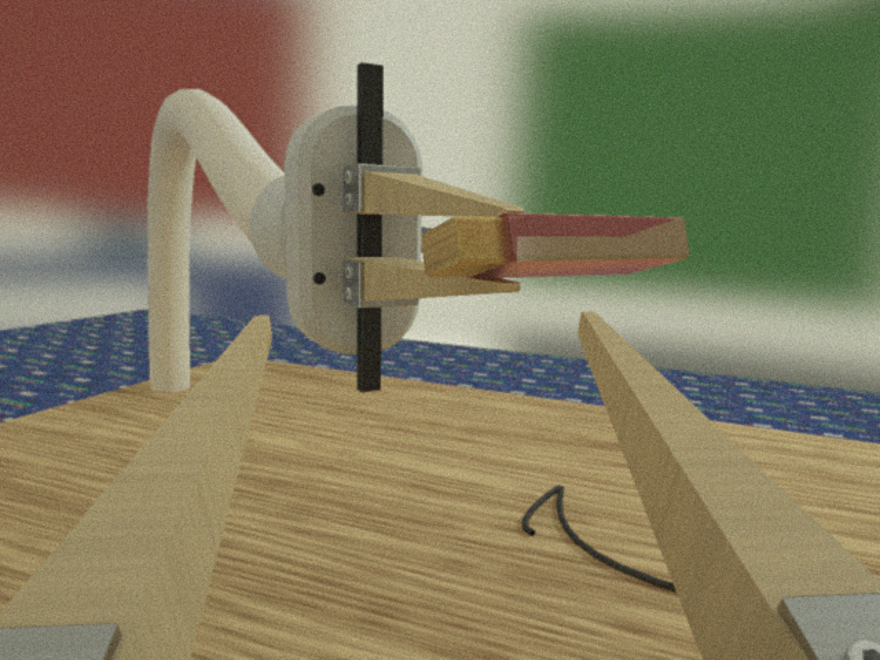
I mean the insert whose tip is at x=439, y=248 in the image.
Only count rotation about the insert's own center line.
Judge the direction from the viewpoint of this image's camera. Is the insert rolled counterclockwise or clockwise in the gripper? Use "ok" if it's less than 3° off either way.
Counterclockwise
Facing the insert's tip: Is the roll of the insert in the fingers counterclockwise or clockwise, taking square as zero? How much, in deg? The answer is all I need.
17° counterclockwise
